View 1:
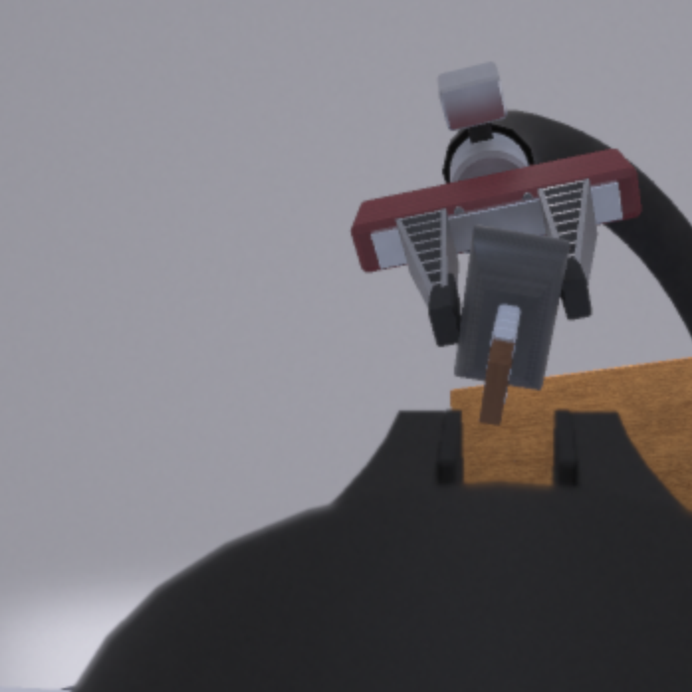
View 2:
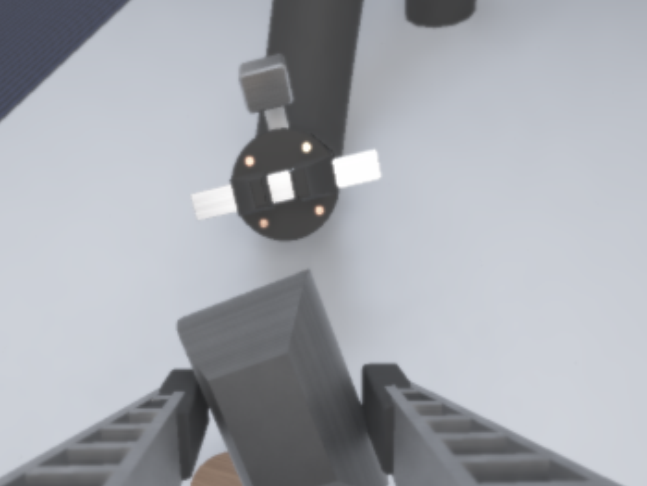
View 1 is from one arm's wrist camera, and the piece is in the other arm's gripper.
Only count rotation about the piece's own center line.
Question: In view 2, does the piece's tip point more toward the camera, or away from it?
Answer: away

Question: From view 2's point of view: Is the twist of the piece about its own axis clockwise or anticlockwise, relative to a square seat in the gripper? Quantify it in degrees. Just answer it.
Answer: 20° anticlockwise

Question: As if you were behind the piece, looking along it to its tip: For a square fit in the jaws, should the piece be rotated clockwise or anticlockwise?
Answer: clockwise

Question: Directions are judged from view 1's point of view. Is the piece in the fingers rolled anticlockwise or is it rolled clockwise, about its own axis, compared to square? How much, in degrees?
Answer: 20° clockwise
